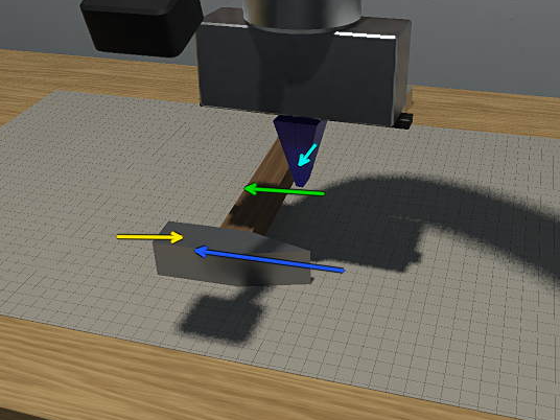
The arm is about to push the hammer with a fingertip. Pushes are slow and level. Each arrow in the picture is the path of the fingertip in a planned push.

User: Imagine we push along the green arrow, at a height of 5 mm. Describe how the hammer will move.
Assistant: It slides, and turns counterclockwise by about 20° (seen from above).
